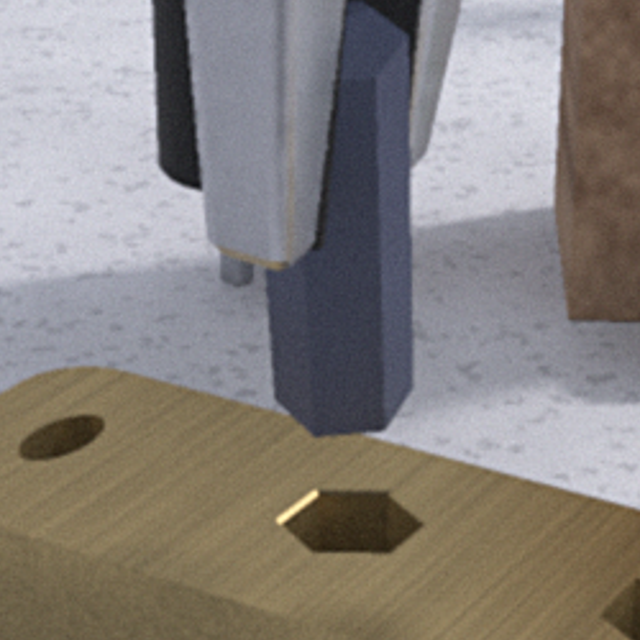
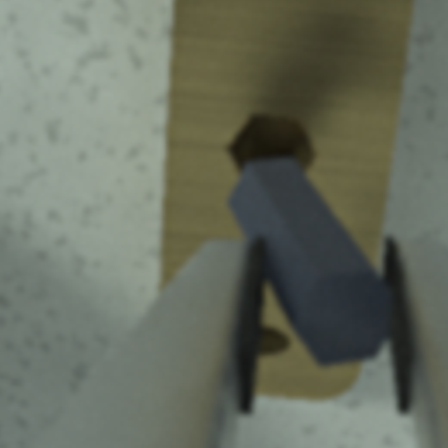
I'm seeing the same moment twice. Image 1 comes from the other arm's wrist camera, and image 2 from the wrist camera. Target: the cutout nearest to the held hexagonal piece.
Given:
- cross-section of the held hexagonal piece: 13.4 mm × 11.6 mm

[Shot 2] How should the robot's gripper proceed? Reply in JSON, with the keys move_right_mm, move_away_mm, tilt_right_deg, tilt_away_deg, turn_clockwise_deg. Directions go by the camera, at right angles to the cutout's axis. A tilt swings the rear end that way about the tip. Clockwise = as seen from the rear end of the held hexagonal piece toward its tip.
{"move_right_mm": -0.6, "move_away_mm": -0.6, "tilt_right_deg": -15, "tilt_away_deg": 7, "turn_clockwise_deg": 6}

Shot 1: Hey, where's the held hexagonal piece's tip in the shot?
[344, 393]

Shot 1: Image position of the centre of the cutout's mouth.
[352, 520]

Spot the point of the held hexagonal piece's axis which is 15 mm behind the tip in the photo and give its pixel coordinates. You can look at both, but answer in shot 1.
[338, 271]

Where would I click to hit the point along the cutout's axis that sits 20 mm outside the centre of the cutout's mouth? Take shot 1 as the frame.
[353, 335]

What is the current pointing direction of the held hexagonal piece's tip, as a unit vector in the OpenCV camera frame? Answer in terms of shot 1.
[0.01, 0.70, 0.71]

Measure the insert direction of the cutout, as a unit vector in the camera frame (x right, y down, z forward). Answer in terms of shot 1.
[-0.02, 0.88, 0.48]

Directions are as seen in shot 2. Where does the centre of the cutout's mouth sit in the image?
[272, 153]

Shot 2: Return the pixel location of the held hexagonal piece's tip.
[271, 197]

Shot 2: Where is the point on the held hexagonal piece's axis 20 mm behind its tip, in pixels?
[305, 251]

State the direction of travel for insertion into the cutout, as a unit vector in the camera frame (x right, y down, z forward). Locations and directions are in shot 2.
[0.01, -0.37, 0.93]

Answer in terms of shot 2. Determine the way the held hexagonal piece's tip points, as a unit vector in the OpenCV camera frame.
[-0.26, -0.27, 0.93]

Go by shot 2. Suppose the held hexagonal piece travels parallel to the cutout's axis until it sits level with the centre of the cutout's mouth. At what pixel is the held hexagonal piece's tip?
[276, 157]

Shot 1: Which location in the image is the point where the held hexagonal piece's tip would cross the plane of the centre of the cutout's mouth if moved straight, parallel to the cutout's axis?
[343, 521]

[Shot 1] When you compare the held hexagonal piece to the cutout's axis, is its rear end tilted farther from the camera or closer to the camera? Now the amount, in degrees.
16° closer

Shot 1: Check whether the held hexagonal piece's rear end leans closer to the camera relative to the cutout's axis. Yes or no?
Yes

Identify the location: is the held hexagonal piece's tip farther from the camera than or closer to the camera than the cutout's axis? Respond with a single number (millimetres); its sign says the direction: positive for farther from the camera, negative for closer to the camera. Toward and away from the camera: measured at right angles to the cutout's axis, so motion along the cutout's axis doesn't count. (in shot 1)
0

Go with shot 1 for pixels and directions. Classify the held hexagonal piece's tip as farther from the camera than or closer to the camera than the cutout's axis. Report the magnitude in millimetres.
0 mm
